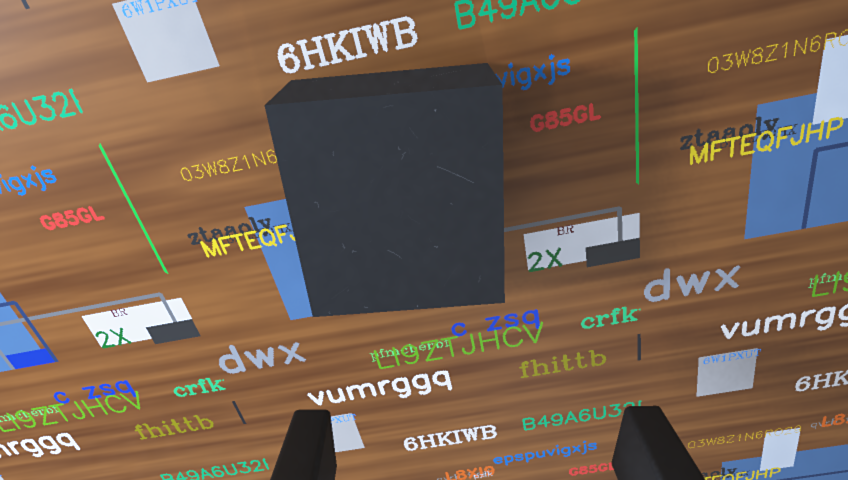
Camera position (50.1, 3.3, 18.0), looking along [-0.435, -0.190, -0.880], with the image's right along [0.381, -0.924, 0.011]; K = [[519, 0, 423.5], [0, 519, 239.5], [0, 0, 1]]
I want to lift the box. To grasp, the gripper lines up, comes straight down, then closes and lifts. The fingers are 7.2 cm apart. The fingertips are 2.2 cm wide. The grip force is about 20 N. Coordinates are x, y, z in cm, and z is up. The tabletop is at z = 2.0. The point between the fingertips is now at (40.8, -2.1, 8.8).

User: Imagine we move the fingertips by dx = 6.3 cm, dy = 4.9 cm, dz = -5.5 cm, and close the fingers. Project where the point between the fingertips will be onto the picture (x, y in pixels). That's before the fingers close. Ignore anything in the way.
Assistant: (391, 81)

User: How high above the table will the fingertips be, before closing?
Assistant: 1.3 cm

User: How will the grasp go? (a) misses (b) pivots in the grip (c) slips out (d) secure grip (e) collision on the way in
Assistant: d
